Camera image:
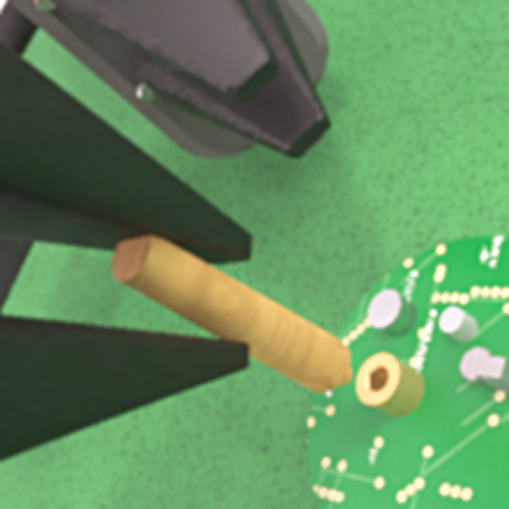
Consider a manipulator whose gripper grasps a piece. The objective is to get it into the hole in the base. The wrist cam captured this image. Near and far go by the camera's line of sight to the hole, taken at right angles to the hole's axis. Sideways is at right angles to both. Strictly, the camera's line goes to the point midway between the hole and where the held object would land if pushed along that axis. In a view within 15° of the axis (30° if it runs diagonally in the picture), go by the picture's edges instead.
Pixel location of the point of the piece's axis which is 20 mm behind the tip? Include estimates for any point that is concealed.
[272, 335]

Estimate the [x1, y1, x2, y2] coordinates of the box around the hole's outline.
[367, 366, 388, 391]

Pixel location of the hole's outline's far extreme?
[369, 374]

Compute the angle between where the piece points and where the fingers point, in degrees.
16

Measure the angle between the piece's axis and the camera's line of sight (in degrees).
38

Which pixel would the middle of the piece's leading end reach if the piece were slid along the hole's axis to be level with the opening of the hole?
[371, 389]

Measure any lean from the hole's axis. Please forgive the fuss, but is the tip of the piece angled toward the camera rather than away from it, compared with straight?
No

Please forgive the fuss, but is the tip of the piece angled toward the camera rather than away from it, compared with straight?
No

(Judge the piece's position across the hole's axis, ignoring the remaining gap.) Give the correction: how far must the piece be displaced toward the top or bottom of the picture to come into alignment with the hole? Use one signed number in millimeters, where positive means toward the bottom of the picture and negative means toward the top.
-2 mm

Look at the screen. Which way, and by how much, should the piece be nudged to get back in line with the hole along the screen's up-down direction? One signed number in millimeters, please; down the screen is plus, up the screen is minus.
-2 mm
